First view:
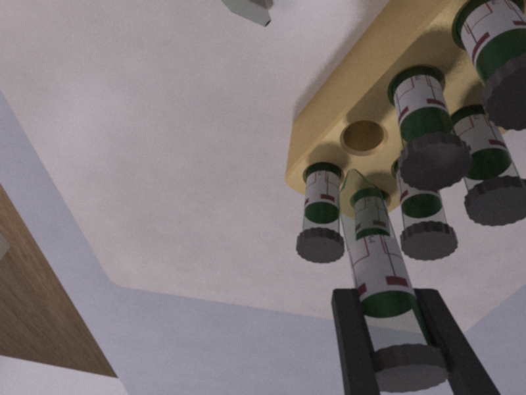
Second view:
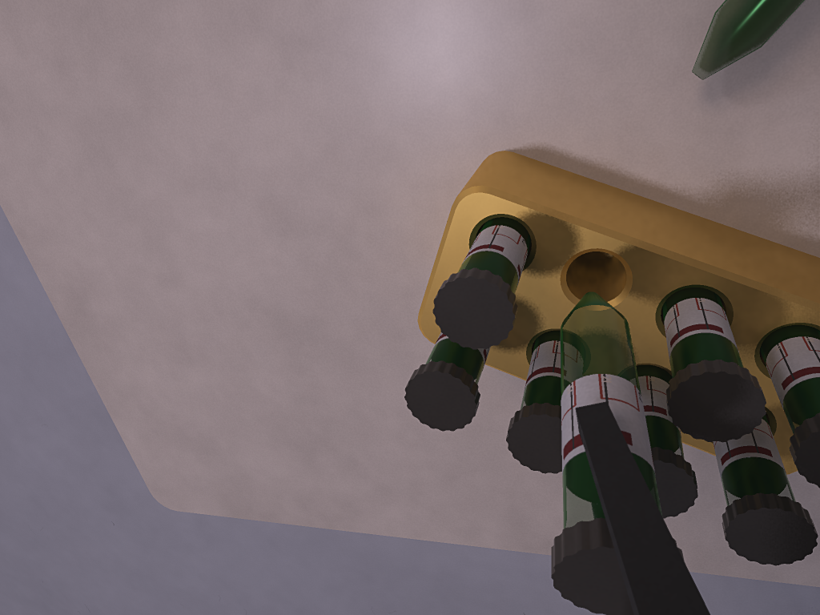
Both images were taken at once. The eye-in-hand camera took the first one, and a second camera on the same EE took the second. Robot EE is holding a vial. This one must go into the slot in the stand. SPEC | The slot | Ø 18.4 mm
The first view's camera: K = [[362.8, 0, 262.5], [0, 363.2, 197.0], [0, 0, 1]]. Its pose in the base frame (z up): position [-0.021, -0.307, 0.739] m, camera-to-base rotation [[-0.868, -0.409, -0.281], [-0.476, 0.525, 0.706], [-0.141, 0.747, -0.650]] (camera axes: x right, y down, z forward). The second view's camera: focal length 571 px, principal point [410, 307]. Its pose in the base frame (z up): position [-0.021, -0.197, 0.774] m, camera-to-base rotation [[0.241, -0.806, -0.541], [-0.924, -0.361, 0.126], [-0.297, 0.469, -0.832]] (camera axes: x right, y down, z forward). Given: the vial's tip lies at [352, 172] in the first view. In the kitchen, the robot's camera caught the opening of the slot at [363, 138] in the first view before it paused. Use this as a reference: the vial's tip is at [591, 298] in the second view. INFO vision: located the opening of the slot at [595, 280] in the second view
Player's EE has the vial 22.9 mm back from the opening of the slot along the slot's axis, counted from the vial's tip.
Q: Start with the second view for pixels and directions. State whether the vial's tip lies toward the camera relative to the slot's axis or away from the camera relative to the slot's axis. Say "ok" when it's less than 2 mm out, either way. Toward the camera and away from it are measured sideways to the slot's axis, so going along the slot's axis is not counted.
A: toward
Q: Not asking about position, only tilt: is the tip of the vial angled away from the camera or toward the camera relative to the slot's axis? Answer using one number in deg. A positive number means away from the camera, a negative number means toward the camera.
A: -7.4
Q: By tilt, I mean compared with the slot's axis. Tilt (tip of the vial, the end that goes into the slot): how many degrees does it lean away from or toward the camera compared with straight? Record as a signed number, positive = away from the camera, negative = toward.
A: -7.4°
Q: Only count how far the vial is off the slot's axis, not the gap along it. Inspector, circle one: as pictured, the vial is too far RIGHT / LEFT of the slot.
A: Left
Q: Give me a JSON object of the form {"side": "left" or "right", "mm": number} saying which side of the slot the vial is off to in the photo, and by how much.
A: {"side": "left", "mm": 1}
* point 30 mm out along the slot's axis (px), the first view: [366, 185]
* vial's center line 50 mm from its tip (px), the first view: [379, 273]
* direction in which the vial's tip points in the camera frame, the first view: [0.00, -0.71, 0.71]
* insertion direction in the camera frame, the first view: [0.14, -0.75, 0.65]
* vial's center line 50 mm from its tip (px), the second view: [603, 434]
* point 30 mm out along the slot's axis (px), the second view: [592, 327]
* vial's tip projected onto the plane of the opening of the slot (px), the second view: [593, 264]
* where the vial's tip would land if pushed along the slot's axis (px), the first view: [351, 137]
